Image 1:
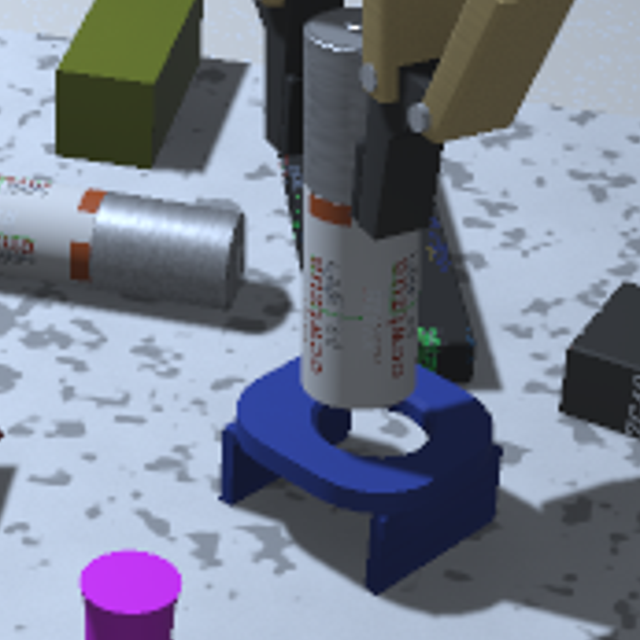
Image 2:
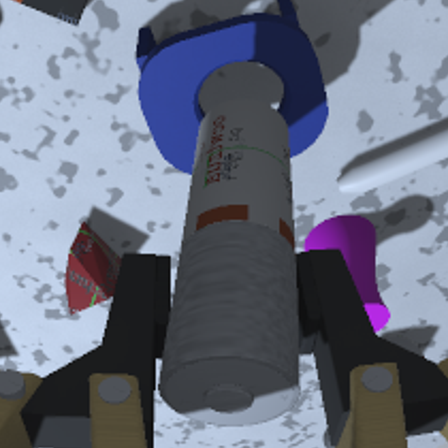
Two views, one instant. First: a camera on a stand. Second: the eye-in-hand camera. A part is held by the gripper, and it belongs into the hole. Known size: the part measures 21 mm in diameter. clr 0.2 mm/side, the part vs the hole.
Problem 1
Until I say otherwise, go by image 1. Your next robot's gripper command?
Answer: Swing the part's tail end 4 degrees right and 5 degrees closer to the camera, pivoting on its tip. Move the part 3.3 mm right and 1.8 mm farther from the camera. Then guide it straight in.
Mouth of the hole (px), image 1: [373, 419]
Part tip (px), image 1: [359, 383]
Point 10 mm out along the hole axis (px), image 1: [377, 375]
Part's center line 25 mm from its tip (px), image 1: [361, 261]
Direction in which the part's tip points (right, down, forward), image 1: [-0.02, 0.88, 0.48]
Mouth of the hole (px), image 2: [242, 102]
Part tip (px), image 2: [243, 136]
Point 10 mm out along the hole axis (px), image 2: [246, 125]
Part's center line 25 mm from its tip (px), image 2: [240, 205]
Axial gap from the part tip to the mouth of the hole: 9.0 mm
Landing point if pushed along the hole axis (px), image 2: [240, 115]
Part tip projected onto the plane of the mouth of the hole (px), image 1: [355, 423]
